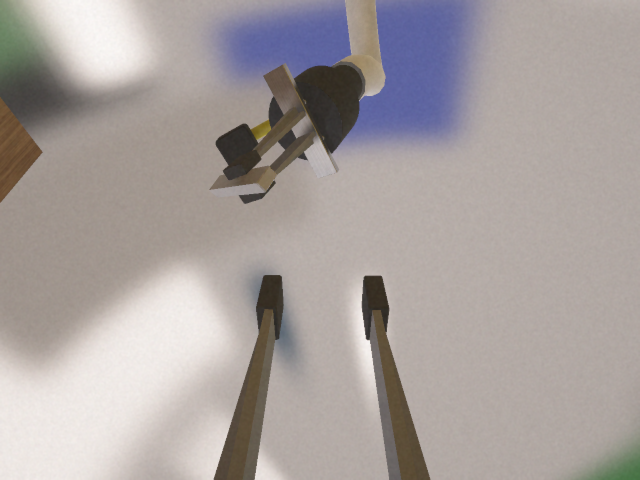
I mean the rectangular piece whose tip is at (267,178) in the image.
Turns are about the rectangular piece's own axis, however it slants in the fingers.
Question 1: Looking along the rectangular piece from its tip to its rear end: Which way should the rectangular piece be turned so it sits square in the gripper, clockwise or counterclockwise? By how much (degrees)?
Clockwise, 15 degrees
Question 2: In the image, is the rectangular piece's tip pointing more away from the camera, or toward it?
Toward
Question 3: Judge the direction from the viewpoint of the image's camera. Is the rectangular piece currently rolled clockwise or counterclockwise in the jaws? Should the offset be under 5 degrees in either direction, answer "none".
Counterclockwise
